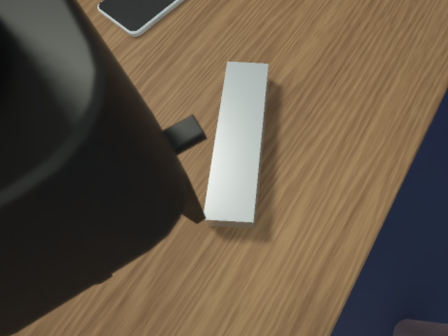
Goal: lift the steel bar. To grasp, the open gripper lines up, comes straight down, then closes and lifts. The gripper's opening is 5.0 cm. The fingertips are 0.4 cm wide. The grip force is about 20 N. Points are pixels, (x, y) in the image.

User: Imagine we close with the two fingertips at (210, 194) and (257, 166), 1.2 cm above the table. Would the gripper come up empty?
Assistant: Yes.
